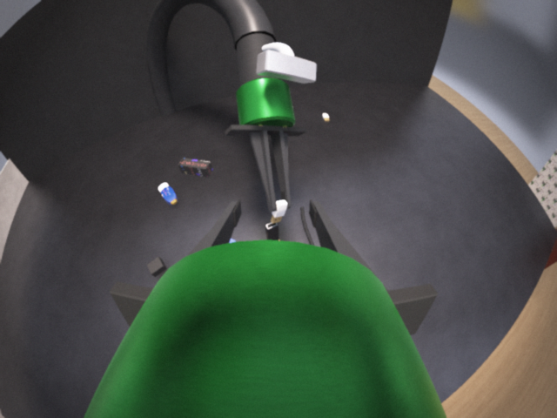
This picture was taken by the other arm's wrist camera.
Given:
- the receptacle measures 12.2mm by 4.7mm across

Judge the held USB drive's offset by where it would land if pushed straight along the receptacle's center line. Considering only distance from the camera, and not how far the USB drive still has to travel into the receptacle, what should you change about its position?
Move it farther from the camera

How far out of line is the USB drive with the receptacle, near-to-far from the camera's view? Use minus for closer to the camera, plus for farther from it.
-3.7 mm

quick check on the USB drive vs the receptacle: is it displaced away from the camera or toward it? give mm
toward the camera, 3.7 mm

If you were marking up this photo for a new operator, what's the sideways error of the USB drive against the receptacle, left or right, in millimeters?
Right, 5.0 mm

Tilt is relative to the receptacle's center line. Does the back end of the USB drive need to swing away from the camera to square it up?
No

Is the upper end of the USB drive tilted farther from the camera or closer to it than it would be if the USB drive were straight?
farther

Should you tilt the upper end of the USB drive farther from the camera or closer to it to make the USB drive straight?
closer

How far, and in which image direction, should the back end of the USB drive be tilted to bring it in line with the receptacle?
16° to the left
